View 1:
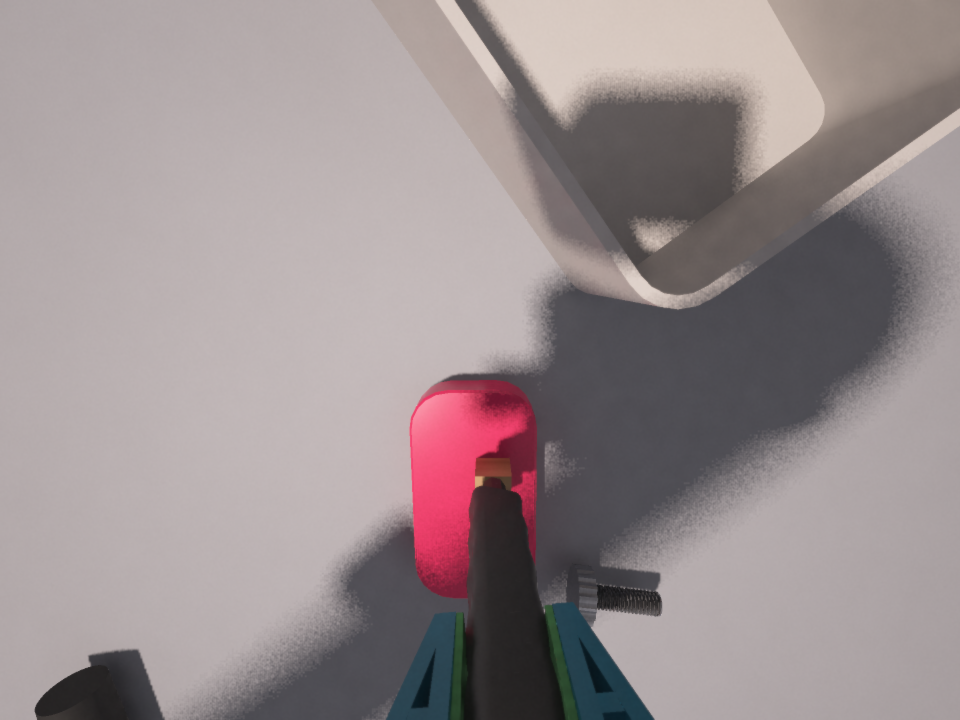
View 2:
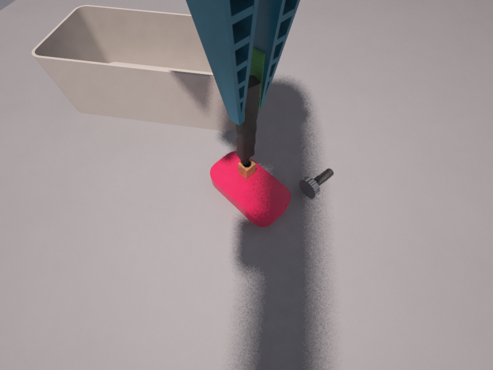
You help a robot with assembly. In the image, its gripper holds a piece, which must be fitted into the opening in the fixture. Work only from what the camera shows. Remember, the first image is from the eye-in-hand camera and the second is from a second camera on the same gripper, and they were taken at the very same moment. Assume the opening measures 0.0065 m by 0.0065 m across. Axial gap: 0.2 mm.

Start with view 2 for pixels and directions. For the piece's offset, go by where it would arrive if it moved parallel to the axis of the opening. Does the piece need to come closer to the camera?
Yes.

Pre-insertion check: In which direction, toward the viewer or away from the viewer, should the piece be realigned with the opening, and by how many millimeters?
Toward the viewer, 2 mm

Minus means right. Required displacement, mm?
-2 mm

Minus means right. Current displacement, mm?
2 mm

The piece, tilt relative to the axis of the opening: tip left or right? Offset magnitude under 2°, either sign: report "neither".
neither

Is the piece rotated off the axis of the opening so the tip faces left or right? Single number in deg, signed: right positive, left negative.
-1

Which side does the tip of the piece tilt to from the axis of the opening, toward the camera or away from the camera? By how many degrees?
Toward, 1°

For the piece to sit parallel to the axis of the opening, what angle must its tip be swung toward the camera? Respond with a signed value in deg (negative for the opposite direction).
-1
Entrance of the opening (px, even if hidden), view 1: (493, 493)
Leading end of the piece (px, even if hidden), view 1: (493, 486)
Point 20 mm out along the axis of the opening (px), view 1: (494, 532)
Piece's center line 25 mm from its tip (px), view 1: (497, 536)
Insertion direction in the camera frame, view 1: [0.02, -0.19, 0.98]
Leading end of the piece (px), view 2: (245, 161)
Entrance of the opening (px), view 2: (246, 163)
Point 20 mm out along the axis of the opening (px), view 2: (247, 148)
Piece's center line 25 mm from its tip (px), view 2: (245, 141)
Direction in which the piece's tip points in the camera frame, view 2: [-0.03, 0.50, 0.86]
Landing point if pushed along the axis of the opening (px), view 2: (245, 162)
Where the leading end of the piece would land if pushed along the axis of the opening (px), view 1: (493, 486)
